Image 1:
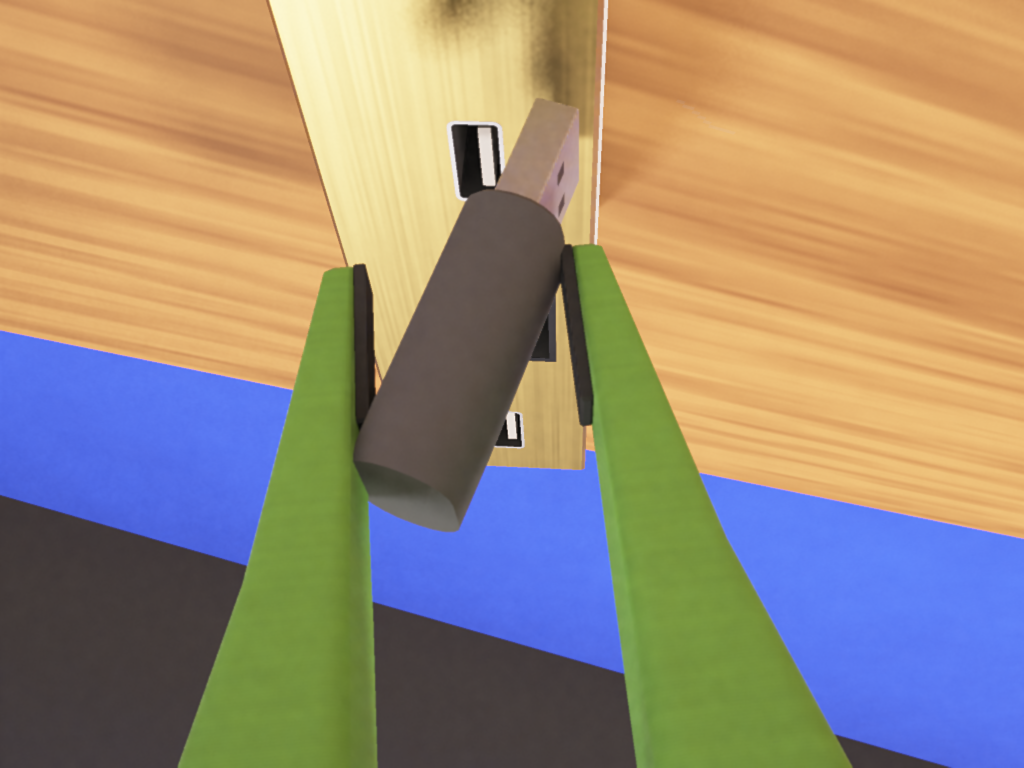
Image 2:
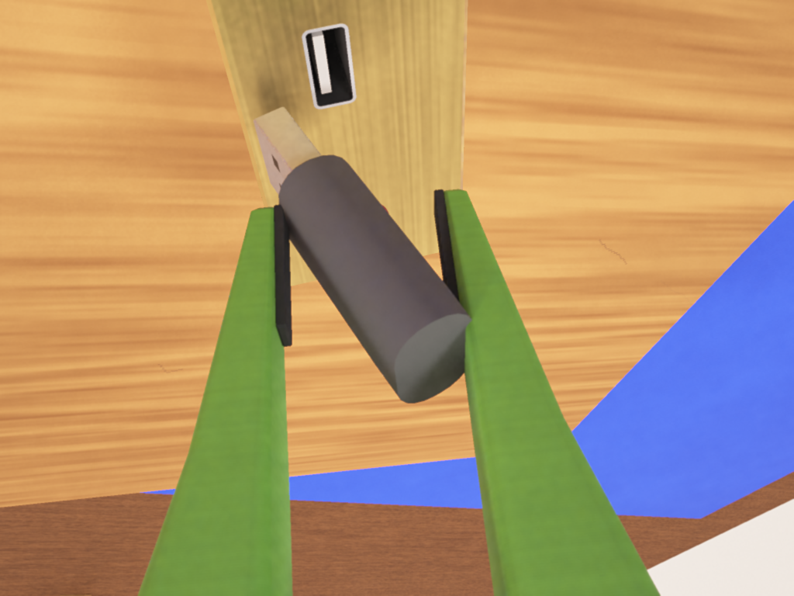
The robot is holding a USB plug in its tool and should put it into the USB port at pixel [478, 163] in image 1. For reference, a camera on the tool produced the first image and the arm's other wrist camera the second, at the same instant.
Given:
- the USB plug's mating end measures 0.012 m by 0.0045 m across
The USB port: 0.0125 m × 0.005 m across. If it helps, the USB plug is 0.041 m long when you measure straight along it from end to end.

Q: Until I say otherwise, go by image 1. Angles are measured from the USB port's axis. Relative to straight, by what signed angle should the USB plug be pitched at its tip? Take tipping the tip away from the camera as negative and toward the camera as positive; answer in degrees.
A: -6°
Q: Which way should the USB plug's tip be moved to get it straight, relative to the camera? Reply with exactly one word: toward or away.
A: away
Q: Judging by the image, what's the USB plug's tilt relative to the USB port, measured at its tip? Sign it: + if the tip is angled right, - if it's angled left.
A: 16°
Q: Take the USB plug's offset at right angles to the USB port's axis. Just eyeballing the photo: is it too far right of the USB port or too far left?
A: It's too far right.
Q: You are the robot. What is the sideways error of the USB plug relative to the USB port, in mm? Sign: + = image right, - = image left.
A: +8.3 mm
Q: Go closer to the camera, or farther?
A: Farther.
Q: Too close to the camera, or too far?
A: Too close.
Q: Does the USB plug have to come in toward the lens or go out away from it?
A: out
